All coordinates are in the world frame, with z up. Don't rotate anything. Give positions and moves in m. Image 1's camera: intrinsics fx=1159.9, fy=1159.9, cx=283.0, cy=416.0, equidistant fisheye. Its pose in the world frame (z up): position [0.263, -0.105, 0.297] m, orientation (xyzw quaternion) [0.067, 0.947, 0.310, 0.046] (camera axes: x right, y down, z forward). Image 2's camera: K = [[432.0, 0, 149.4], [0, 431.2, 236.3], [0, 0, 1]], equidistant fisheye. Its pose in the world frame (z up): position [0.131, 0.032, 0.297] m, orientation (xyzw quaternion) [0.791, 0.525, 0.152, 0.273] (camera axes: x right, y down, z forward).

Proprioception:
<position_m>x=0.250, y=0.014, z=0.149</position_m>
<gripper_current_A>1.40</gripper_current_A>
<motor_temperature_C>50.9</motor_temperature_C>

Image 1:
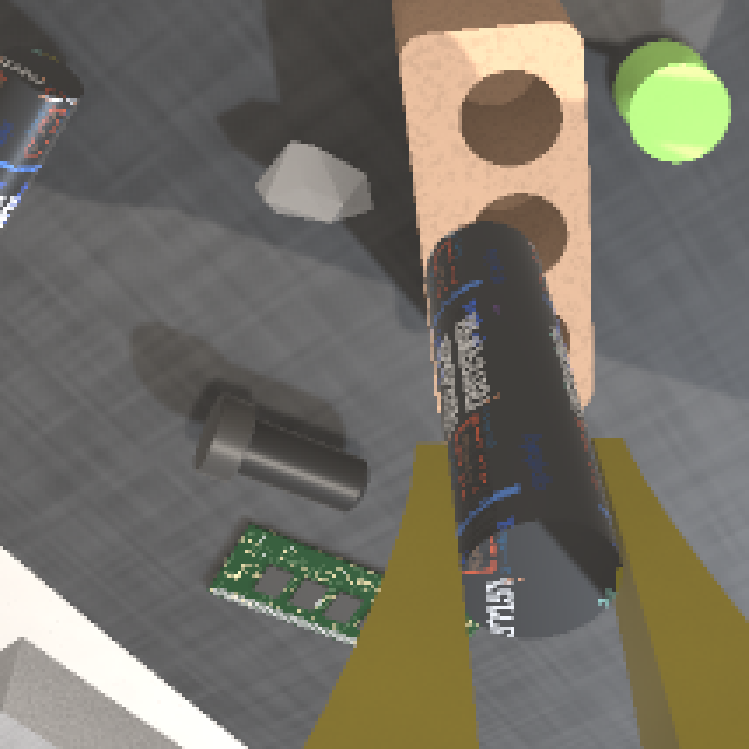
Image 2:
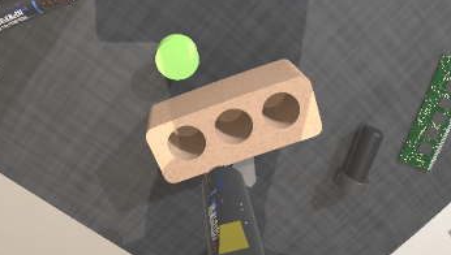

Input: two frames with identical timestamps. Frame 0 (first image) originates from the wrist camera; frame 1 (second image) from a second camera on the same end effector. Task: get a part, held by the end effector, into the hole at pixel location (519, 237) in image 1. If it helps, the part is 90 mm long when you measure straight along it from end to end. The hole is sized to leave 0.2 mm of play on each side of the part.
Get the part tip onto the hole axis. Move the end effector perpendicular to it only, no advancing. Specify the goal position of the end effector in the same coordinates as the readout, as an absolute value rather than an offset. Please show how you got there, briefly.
Now at x=0.250, y=0.014, z=0.149
Move by x=-0.012, y=0.016, z=0.000
x: 0.250 - 0.012 = 0.238
y: 0.014 + 0.016 = 0.030
z: 0.149 + 0.000 = 0.149
So: x=0.238, y=0.030, z=0.149
